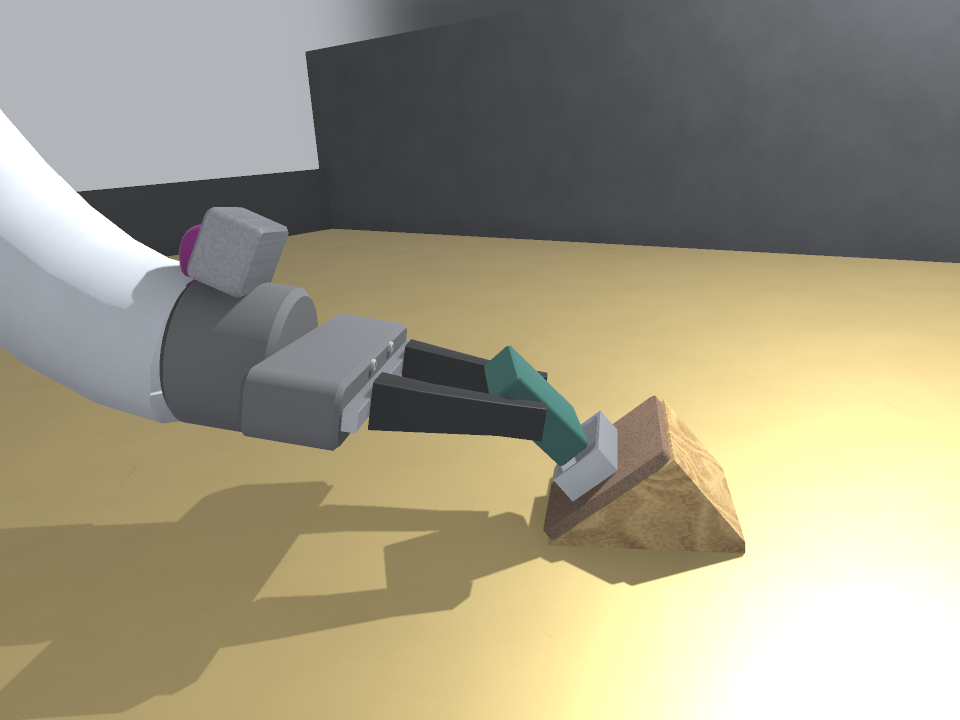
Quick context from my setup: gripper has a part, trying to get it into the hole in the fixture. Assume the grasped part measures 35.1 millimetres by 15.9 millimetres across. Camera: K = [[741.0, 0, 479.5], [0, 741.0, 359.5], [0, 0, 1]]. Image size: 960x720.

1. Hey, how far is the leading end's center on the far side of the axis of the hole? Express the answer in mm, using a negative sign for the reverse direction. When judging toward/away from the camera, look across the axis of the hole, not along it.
-2.0

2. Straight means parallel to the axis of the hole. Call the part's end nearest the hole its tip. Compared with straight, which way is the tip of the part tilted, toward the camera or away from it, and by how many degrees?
Away from the camera, 14°

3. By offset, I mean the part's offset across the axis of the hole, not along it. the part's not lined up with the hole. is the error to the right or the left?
to the left

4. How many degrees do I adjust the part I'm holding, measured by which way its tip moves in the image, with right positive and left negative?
-4°

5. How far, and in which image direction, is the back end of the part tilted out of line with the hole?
4° to the left

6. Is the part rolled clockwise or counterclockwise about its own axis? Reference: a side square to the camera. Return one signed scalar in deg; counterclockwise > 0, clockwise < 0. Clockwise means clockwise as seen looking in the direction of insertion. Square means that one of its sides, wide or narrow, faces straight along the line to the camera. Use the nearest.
-13

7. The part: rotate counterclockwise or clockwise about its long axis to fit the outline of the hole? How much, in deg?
6° clockwise

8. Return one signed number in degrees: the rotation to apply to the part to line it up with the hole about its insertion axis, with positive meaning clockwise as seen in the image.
6

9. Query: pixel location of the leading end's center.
(567, 436)

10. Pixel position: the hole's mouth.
(578, 443)

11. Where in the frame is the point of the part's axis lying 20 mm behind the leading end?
(537, 407)

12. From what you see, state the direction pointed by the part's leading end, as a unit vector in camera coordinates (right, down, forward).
[0.68, 0.65, 0.35]

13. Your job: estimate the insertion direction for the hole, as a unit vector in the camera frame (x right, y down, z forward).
[0.66, 0.75, 0.12]

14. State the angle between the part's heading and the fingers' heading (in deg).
41

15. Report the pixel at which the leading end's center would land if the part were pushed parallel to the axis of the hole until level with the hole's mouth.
(576, 446)

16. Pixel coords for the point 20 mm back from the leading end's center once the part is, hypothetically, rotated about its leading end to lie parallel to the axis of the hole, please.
(537, 402)
